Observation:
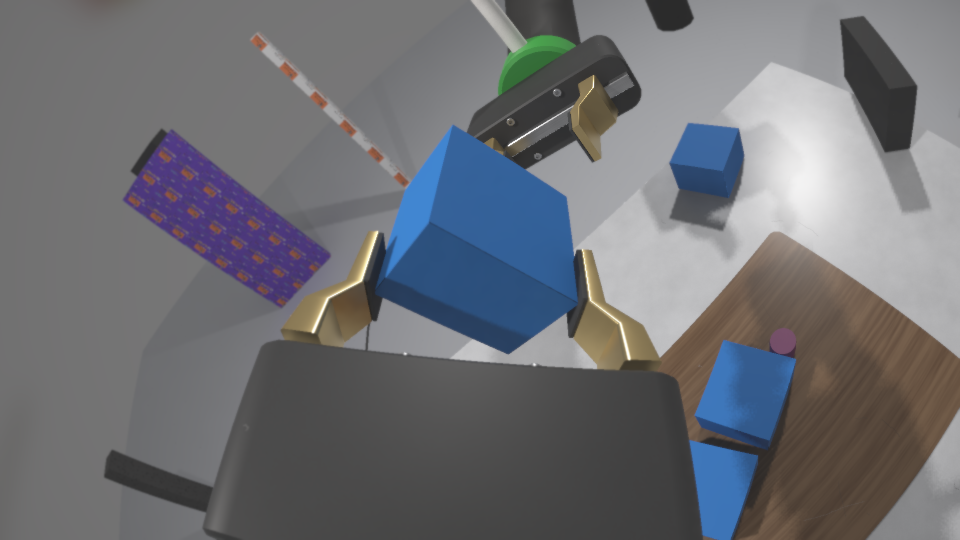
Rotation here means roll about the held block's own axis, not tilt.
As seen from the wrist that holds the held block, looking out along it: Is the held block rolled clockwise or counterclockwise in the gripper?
clockwise

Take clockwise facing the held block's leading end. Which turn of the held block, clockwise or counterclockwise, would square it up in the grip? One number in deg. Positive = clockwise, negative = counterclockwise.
30.6

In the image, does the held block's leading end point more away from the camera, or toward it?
away

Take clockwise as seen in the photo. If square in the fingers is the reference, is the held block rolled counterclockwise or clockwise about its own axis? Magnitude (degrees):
clockwise, 30.6 deg
